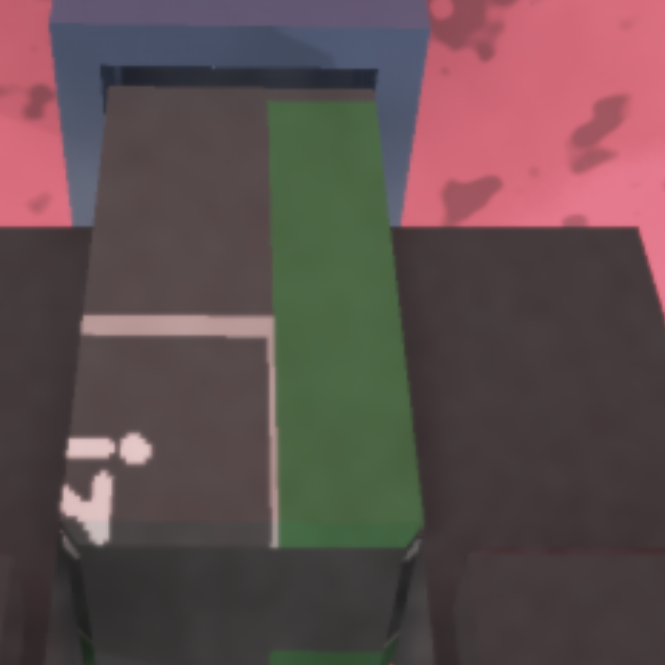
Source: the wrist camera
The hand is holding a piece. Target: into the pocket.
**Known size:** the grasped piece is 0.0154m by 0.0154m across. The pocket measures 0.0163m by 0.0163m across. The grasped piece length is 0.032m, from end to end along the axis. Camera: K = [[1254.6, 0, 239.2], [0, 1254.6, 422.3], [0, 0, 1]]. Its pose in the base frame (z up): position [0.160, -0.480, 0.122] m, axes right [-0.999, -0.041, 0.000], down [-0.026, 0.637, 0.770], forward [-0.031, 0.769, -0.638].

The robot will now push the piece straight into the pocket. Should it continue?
Yes. It's lined up and straight, so slide it straight in.
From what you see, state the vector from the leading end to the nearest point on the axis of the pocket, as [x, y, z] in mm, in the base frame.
[0.1, 0.1, 0.0]
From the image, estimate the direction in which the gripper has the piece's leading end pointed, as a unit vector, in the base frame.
[0.00, 0.00, -1.00]
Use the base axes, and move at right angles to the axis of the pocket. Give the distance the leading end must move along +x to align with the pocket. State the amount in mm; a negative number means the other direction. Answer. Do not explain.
0.1
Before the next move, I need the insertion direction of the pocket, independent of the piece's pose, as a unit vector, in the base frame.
[0.00, 0.00, -1.00]
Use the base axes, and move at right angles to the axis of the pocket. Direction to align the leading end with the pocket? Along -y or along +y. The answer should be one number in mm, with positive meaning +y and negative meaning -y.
0.1
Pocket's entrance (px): (237, 176)
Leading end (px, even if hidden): (239, 183)
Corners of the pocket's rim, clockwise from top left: (99, 65), (378, 68), (354, 271), (116, 269)
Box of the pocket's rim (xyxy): [99, 65, 378, 271]
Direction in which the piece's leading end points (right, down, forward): [0.00, -0.77, 0.64]
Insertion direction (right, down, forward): [0.00, -0.77, 0.64]
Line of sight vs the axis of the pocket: 39 deg
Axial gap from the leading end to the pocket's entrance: 0.8 mm
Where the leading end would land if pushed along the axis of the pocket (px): (239, 175)
